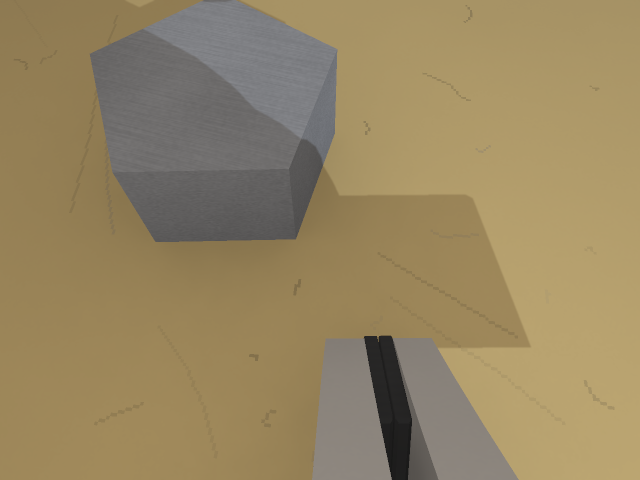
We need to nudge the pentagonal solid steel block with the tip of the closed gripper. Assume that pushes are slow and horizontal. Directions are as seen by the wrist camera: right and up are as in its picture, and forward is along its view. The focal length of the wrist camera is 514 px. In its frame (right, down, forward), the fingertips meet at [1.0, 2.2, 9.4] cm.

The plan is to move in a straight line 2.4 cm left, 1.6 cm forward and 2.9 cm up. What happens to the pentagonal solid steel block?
It slides along with almost no turn.
